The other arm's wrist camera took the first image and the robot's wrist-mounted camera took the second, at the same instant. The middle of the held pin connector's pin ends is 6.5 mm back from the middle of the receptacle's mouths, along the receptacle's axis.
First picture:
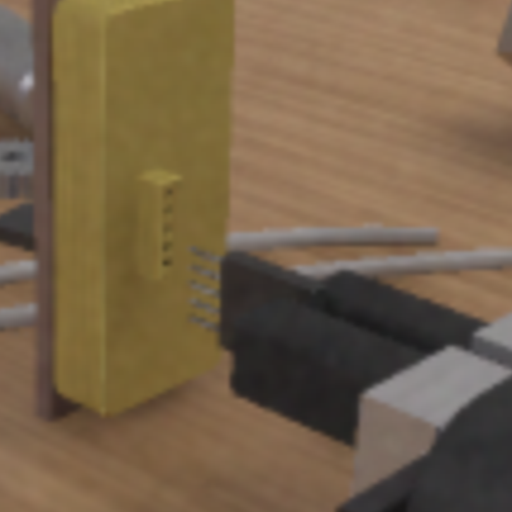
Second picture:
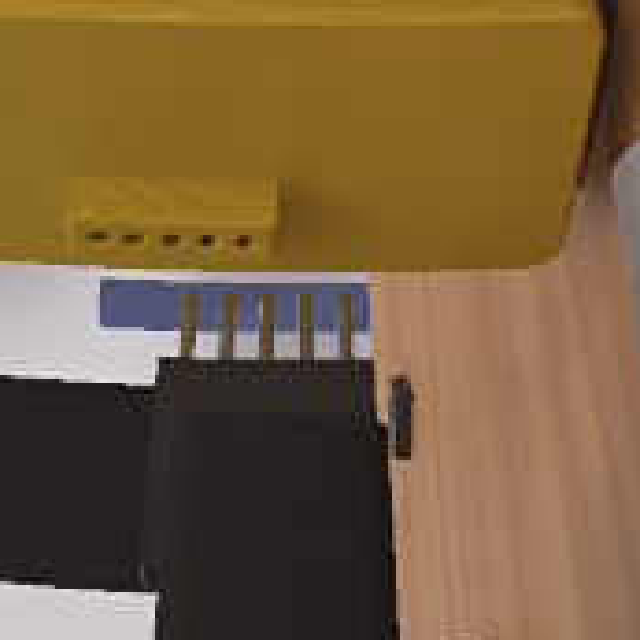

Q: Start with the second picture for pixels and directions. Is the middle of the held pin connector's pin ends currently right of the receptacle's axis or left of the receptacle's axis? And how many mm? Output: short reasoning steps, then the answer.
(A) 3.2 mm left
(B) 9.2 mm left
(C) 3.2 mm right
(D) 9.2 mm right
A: Tip at (267, 296), receptacle at (172, 241)
Gap along the axis ≈ 6.5 mm
Pushed straight in, it lands at (268, 245)
Its miss has a component of 96.7 px right
Scale that way ≈ 10.56 px/mm
Offset = 96.7 / 10.56 = 9.2 mm
=> D
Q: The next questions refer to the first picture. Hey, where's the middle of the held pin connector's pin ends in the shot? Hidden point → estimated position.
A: (191, 283)
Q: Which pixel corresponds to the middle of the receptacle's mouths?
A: (168, 229)
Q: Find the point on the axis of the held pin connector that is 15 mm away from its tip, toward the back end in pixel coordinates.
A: (252, 308)
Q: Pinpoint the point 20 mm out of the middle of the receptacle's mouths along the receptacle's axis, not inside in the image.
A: (248, 259)
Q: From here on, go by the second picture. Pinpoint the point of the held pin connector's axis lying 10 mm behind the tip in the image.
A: (265, 381)
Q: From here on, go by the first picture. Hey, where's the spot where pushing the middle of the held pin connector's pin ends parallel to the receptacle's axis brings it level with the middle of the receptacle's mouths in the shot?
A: (166, 273)
